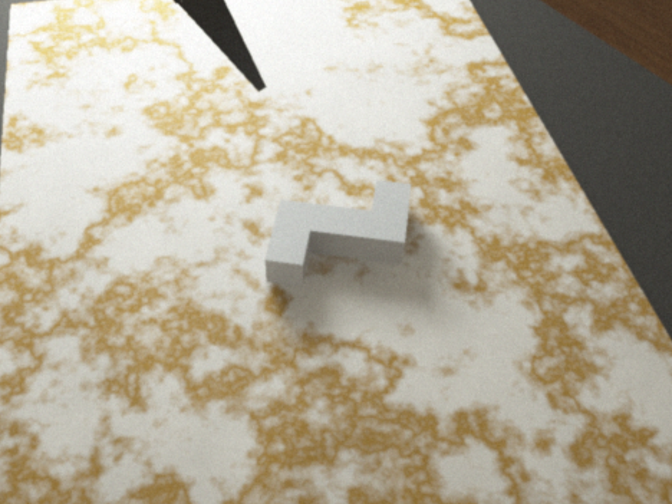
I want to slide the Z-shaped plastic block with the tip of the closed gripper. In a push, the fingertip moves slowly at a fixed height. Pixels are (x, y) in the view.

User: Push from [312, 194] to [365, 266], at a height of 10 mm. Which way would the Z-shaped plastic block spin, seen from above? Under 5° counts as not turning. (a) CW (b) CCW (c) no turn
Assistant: b
